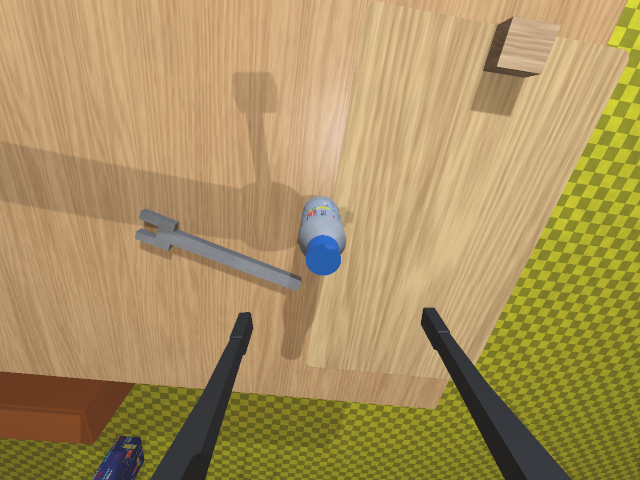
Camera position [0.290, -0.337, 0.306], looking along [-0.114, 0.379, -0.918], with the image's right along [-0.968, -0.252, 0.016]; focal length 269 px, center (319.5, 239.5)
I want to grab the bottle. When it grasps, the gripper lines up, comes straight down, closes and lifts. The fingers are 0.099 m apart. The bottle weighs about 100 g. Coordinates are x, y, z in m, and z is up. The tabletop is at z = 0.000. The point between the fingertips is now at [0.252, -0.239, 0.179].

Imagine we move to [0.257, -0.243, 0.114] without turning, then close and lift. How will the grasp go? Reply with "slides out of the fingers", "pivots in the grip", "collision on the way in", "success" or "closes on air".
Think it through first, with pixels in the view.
Open fingertips: [264, 261] and [387, 258]
Their height above the table: 0.114 m
Way in: clear.
The fingers overlap it by 0.004 m from their tips.
Width at the pads: 0.027 m
Once gripped, the pads press on it head-on.
Weight: about 100 g
Center of mass: [321, 229], 0.002 m horizontally from the middle of where it's gripped
The pads can hold that.
Answer: success

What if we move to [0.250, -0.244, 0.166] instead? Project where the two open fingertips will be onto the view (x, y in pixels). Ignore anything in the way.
[259, 301] and [418, 297]

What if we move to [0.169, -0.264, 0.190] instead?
[405, 328] and [584, 323]

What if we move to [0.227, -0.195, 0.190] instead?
[277, 395] and [436, 390]

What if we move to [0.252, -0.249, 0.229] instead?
[230, 382] and [474, 376]
